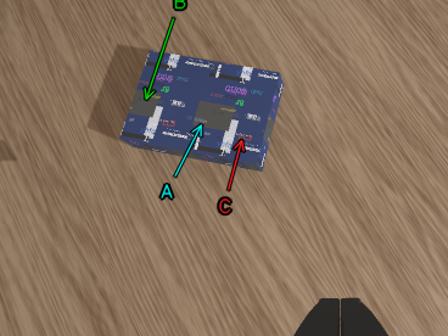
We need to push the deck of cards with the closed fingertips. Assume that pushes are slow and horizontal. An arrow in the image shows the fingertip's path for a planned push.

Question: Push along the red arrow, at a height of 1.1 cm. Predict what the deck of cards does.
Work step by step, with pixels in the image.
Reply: The push goes from (228, 189) to (241, 140).
In the image, it goes mostly up.
The center of mass is at (205, 110).
The push's line passes right of the center of mass.
Pushing up, right of the center of mass, turns it counterclockwise.
Answer: It slides, and turns counterclockwise by about 15° (seen from above).
